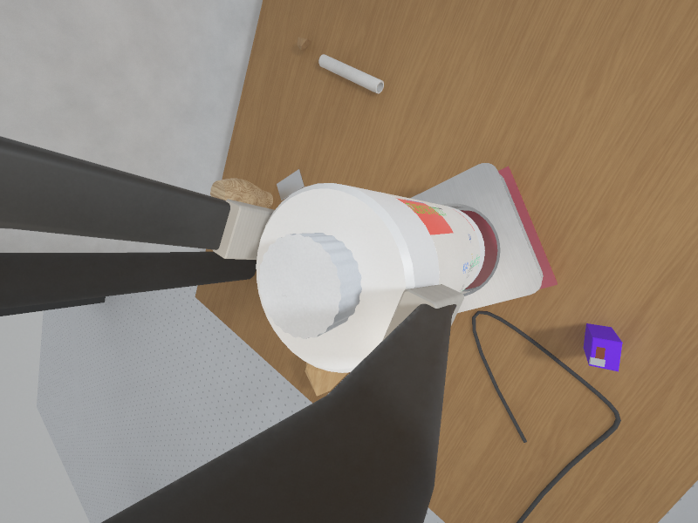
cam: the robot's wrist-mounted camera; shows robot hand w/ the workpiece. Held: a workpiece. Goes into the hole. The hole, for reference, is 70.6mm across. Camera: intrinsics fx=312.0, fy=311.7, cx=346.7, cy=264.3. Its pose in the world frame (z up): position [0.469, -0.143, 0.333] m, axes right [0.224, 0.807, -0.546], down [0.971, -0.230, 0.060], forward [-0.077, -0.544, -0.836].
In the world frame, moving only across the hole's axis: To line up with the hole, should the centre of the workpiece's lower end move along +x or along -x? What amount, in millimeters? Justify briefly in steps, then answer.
Move down in the image ≈ 0.6 mm, along [0.98, -0.18, 0.00]
Move farther from the camera ≈ -1.2 mm, along [-0.18, -0.98, 0.00]
x: 0.6 × 0.98 + -1.2 × -0.18 = 0.8 mm
Answer: 0.8 mm +x
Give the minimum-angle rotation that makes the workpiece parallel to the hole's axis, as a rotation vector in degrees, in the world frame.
[1, -3, 0]
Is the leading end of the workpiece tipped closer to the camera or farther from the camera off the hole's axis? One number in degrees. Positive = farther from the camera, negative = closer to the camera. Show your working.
Leading end at (436, 251)
50 mm back along its center line: (412, 257)
If it were straight, that would be at (410, 253)
The difference has a component of 2.0 px closer to the camera
At about 1.62 px/mm, that's 2.0 / 1.62 = 1.2 mm
Its rear end leans asin(1.2 / 50) = 1° that way, so its leading end points farther from the camera
Answer: 1
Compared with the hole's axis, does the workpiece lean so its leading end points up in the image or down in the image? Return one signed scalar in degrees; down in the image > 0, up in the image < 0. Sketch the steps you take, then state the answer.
Leading end at (436, 251)
50 mm back along its center line: (412, 257)
If it were straight, that would be at (410, 253)
The difference has a component of 4.3 px down in the image
At about 1.7 px/mm, that's 4.3 / 1.7 = 2.5 mm
Its rear end leans asin(2.5 / 50) = 3° that way, so its leading end points up in the image
Answer: -3
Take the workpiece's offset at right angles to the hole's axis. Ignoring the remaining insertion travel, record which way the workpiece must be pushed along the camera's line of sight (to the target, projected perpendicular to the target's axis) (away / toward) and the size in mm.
Toward, 1.2 mm
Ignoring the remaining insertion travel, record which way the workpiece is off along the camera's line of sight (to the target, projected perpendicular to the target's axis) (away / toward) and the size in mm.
Away, 1.2 mm
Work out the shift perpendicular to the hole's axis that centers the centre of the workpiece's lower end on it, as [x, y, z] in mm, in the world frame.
[0.8, 1.1, 0.0]
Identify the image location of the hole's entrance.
(448, 251)
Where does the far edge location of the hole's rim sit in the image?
(406, 254)
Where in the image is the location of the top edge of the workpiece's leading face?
(432, 208)
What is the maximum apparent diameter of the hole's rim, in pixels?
91
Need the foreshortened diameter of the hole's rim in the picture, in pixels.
89
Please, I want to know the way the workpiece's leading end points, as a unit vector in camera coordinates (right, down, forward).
[0.52, -0.11, 0.85]
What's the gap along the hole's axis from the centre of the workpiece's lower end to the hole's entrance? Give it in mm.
Hard to tell at this size: roughly 10 to 37 mm. A closer look would settle it.
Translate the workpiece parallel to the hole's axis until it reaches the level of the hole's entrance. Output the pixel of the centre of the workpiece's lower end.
(446, 250)
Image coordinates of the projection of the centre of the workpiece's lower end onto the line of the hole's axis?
(438, 251)
